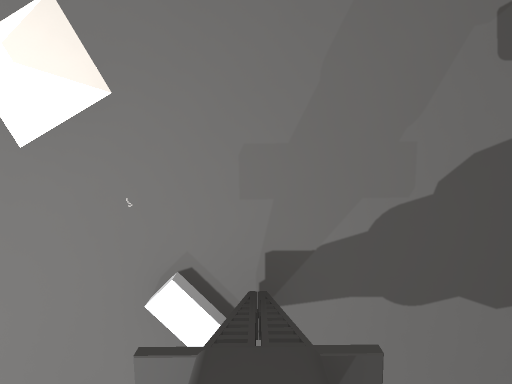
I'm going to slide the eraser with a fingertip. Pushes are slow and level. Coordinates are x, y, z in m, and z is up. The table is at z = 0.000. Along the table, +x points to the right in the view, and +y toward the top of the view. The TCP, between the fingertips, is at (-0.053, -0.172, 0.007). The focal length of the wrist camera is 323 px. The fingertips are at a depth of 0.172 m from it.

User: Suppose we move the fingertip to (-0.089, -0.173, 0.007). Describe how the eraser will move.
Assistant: It slides, and turns counterclockwise by about 15° (seen from above).
